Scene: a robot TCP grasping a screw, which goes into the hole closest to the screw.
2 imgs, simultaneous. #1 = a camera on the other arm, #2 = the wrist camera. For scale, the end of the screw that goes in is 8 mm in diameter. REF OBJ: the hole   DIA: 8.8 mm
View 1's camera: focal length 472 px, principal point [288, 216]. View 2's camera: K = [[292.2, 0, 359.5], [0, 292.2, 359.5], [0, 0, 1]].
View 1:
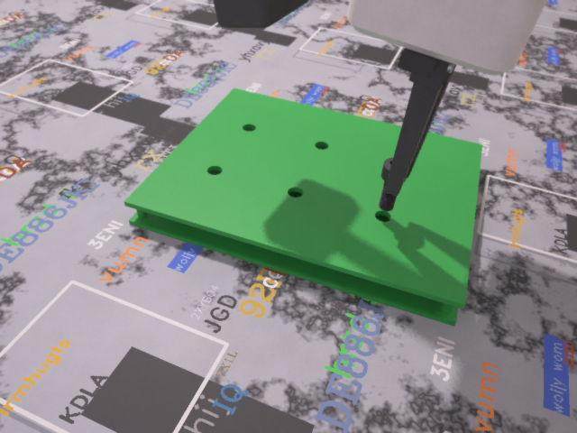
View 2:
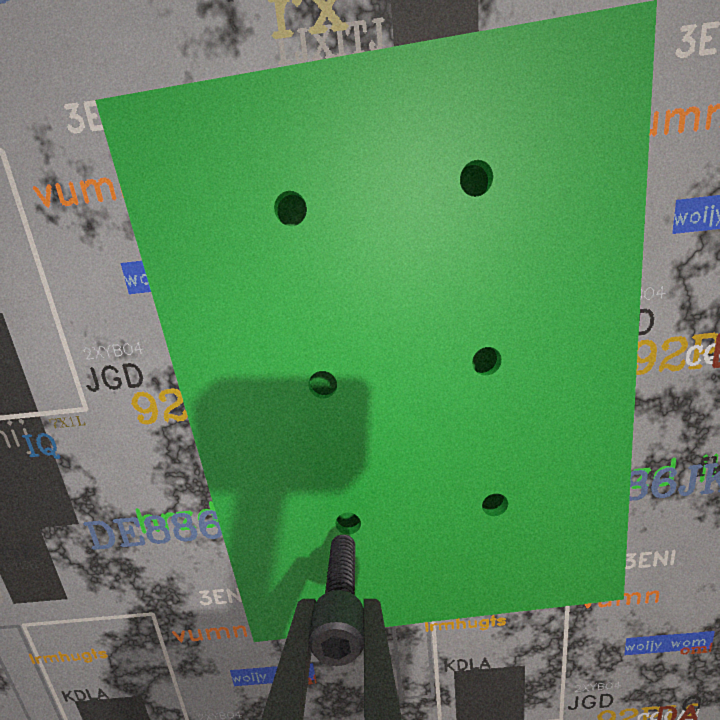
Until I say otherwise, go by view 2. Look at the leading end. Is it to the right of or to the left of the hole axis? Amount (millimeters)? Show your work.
Leading end at [343, 544], hole at [348, 523]
Gap along the axis ≈ 8.0 mm
Pushed straight in, it lands at [344, 524]
Its miss has a component of 3.6 px left
Scale that way ≈ 2.93 px/mm
Offset = 3.6 / 2.93 = 1.2 mm
So: Left, 1.2 mm

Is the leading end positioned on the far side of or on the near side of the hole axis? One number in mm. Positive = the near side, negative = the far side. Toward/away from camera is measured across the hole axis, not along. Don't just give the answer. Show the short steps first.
View 2: leading end at [343, 544], hole at [348, 523]
View 1: leading end at [386, 206], hole at [383, 216]
Let g be the gap along the axis, d the offset away from view 2's camera, and s the offset to the right in view 2
s ≈ -1.2 mm
In view 2 it looks 5.7 mm out along the axis: 0.66 g + 0.75 d + 0.01 s = 5.7
In view 1 it looks 5.1 mm out along the axis: 0.75 g - 0.16 d + 0.64 s = 5.1
Solving: g = 8.0 mm, d = 0.6 mm
So: -0.6
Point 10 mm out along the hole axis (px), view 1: [386, 202]
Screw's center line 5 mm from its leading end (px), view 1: [387, 199]
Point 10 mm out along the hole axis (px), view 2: [346, 548]
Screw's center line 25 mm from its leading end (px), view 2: [337, 633]
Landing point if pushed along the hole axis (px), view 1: [383, 217]
